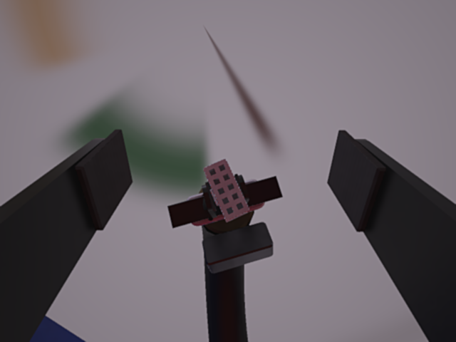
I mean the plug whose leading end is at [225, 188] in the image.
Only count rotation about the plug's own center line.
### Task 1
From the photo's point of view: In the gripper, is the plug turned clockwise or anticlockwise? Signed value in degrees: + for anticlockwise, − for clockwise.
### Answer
+9
